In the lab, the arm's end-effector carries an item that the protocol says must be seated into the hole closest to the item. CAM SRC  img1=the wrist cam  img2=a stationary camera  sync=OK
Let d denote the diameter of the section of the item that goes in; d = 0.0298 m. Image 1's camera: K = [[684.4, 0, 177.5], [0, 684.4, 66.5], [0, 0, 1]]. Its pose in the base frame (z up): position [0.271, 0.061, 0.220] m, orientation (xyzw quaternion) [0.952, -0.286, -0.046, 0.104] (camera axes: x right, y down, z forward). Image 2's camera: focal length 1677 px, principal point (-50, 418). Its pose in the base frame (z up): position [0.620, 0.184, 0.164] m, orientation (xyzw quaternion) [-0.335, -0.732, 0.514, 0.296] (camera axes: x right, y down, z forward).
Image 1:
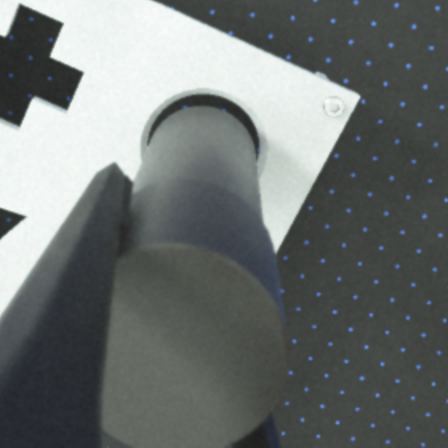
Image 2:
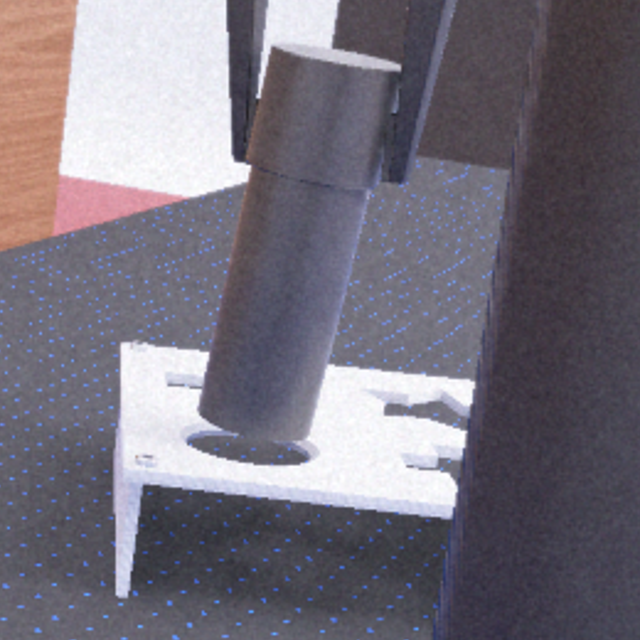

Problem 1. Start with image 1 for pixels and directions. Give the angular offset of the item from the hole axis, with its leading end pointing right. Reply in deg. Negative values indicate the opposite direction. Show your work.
Leading end at (201, 158)
50 mm back along its center line: (190, 230)
If it were straight, that would be at (202, 245)
The difference has a component of 11.6 px left
At about 4.88 px/mm, that's 11.6 / 4.88 = 2.4 mm
Its back end leans asin(2.4 / 50) = 3° that way, so its leading end points right
=> +3
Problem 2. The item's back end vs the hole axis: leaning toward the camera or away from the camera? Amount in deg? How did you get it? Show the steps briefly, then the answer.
If it were straight, the item would be seen about 21° from end-on
It's seen about 17° from end-on
Its back end leans 21 - 17 = 4° toward the camera, so its leading end points away from the camera
=> 4° toward
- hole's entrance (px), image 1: (203, 150)
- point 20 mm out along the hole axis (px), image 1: (204, 176)
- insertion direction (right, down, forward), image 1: [0.03, -0.22, 0.97]
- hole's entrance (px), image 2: (249, 442)
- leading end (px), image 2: (253, 420)
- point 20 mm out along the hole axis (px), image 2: (260, 368)
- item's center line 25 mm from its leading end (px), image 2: (274, 329)
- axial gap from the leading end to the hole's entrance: 6.0 mm
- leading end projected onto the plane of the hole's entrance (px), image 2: (250, 442)
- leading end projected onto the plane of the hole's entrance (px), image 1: (201, 151)
